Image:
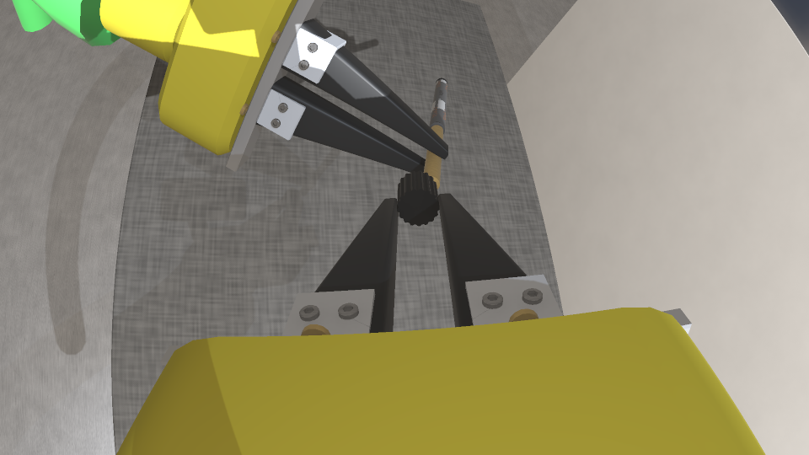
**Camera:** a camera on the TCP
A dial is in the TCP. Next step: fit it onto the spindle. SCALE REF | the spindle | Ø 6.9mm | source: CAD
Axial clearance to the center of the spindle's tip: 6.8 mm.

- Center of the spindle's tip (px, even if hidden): (430, 185)
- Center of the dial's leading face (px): (417, 188)
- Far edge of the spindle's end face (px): (429, 190)
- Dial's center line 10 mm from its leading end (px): (417, 201)
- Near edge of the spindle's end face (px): (431, 181)
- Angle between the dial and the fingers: 5°
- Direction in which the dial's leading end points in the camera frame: [0.01, -0.52, 0.85]
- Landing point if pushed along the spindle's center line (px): (418, 180)
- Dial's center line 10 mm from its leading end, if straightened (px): (414, 202)
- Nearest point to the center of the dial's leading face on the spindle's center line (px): (429, 194)
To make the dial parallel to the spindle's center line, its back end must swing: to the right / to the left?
Left
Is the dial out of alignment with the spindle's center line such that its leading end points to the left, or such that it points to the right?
Left
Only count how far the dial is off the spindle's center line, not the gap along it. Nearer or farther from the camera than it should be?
nearer
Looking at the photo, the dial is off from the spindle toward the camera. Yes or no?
Yes
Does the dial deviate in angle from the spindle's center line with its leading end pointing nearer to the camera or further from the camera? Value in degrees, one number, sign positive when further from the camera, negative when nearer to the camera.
2
